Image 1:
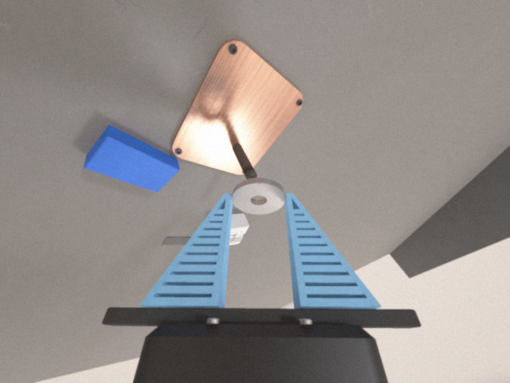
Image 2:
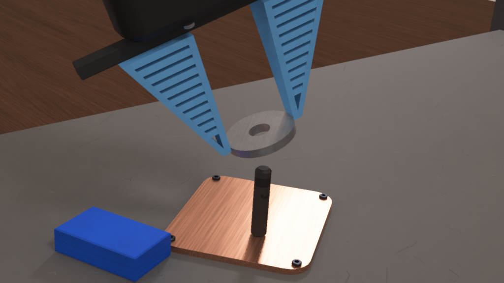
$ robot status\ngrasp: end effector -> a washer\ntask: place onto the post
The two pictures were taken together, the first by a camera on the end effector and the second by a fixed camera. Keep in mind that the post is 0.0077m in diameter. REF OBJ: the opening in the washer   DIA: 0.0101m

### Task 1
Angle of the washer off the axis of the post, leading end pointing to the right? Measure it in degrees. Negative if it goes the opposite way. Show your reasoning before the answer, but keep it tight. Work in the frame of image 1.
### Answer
Leading end at (258, 194)
10 mm back along its center line: (258, 208)
If it were straight, that would be at (264, 207)
The difference has a component of 6.0 px to the left
At about 1.69 px/mm, that's 6.0 / 1.69 = 3.6 mm
Its back end leans asin(3.6 / 10) = 21° that way, so its leading end points to the right
Answer: 21
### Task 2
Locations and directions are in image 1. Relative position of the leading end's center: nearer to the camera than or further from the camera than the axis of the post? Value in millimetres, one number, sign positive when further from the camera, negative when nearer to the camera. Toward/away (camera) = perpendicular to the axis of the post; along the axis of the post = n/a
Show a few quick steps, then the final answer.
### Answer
Image 1: leading end at (258, 194), post at (252, 178)
Image 2: leading end at (261, 137), post at (263, 167)
Let g be the gap along the axis, d the offset away from image 1's camera, and s the offset to the right in image 1
s ≈ -1.3 mm
In image 1 it looks 10.8 mm out along the axis: 0.78 g + 0.63 d = 10.8
In image 2 it looks 13.6 mm out along the axis: 0.91 g - 0.3 d + 0.28 s = 13.6
Solving: g = 14.9 mm, d = -1.3 mm
Answer: -1.3
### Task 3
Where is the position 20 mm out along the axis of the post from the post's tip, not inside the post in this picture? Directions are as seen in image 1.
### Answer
(264, 201)
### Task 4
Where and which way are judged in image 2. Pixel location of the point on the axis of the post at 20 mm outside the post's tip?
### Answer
(266, 127)
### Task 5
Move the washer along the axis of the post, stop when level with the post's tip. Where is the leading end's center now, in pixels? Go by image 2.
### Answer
(259, 167)
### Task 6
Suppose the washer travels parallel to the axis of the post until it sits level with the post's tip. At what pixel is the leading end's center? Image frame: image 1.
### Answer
(250, 178)
